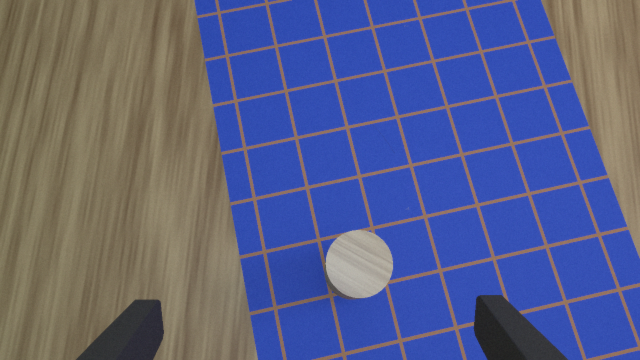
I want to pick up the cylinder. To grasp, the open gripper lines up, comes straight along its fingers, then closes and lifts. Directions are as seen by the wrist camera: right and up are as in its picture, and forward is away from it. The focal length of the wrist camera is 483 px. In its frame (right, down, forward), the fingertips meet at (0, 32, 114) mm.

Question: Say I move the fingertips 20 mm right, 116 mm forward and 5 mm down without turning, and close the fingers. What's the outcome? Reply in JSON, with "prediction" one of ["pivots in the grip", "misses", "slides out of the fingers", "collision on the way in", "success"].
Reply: {"prediction": "success"}
